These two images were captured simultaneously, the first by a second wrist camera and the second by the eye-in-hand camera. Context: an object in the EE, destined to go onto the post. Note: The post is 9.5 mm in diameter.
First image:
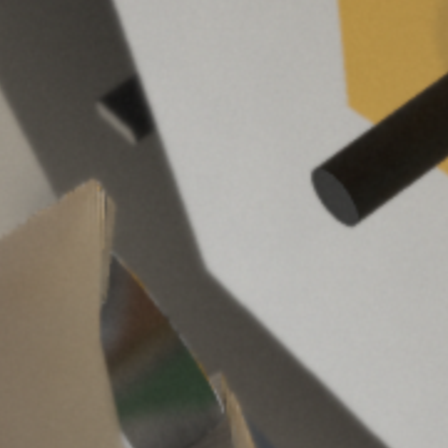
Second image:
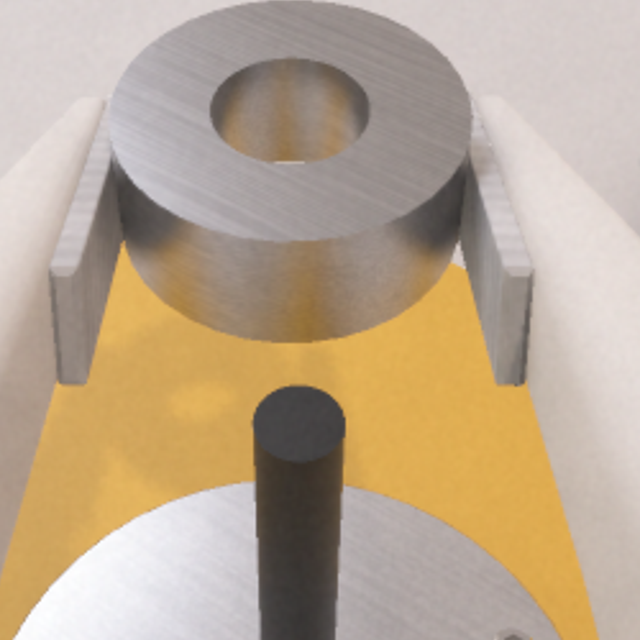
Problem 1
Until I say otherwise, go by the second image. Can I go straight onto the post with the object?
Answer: Yes. It's lined up and straight, so push it straight on.
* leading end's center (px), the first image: (157, 331)
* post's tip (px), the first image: (334, 197)
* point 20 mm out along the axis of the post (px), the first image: (215, 284)
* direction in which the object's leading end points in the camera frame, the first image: [0.81, -0.58, 0.10]
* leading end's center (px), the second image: (290, 213)
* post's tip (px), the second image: (299, 422)
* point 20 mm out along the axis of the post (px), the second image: (299, 294)
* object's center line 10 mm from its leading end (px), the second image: (290, 128)
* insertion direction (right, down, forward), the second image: [0.02, 0.71, 0.70]
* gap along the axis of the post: 30 mm
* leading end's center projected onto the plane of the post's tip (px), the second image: (290, 414)
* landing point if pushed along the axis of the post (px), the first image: (333, 202)
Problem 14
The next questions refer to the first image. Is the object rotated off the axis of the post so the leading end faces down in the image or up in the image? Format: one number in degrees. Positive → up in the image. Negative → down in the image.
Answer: 0
